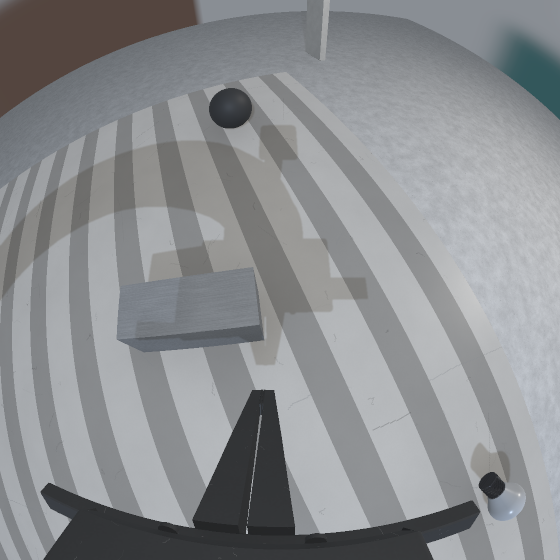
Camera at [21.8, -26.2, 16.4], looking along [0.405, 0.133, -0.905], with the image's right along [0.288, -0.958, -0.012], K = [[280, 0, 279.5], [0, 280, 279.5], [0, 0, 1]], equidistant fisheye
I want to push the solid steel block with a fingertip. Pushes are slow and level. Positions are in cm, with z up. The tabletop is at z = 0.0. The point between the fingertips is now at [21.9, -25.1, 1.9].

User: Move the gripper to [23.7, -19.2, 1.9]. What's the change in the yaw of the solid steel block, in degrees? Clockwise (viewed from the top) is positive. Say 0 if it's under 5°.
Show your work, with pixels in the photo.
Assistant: The push goes from [263, 394] to [173, 328].
In the photo, it goes mostly left.
The center of mass is at [191, 314].
The push's line passes below the center of mass.
Pushing left, below the center of mass, turns it clockwise.
Answer: 14

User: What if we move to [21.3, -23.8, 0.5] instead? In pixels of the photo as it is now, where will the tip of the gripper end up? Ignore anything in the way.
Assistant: [239, 398]

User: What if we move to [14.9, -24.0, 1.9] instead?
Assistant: [203, 507]
